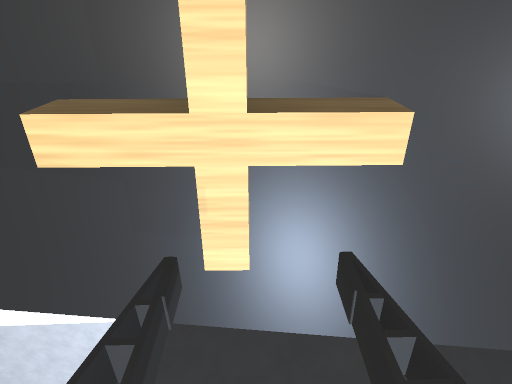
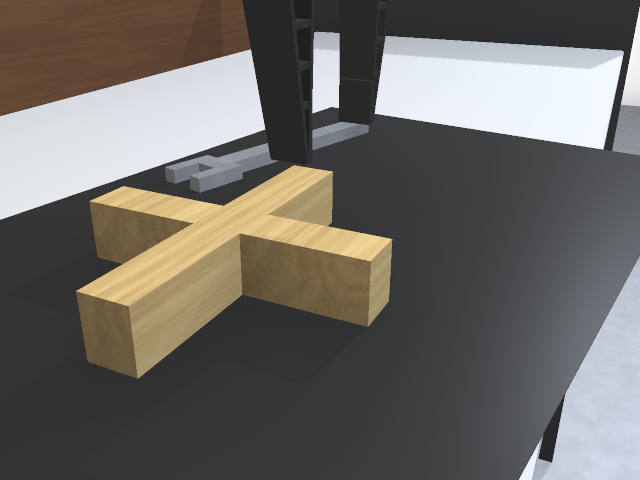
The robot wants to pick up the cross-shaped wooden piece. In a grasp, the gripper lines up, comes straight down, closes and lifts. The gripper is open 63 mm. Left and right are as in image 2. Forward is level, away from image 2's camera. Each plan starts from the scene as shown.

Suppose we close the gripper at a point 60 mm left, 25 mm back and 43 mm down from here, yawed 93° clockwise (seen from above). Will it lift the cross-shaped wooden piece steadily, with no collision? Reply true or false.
true

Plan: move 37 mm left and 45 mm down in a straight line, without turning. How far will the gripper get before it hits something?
About 51 mm

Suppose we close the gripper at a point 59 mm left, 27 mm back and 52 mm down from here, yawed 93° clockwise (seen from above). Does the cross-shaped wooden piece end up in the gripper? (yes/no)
yes
